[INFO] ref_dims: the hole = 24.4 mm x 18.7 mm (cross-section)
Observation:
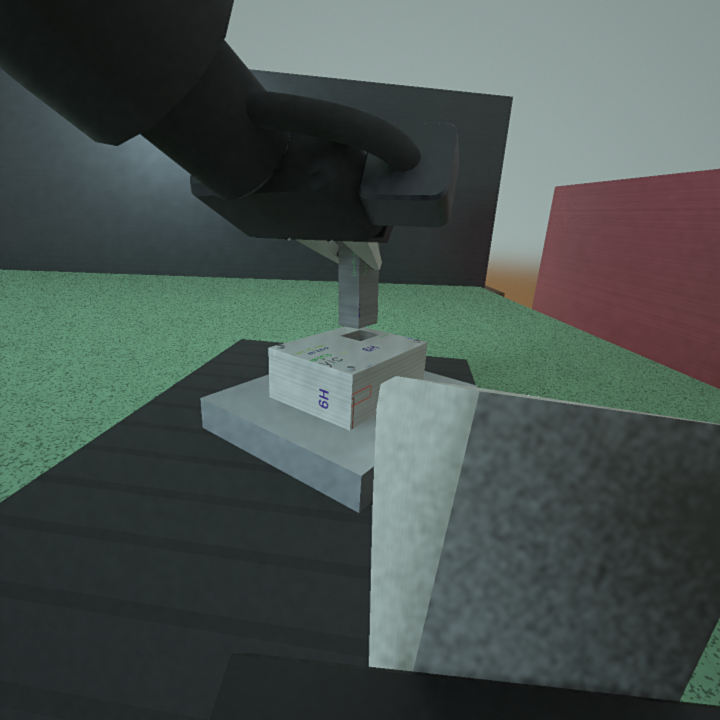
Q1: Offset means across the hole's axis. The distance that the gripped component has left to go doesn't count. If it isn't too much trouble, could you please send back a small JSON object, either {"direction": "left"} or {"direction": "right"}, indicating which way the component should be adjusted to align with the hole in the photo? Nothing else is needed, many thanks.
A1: {"direction": "right"}

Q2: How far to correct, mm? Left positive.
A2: -1.9 mm

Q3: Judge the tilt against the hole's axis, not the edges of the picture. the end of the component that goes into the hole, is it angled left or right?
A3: right

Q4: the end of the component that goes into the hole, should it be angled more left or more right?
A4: left

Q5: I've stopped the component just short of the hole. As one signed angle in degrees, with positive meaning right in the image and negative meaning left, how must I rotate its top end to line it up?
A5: 2.3°
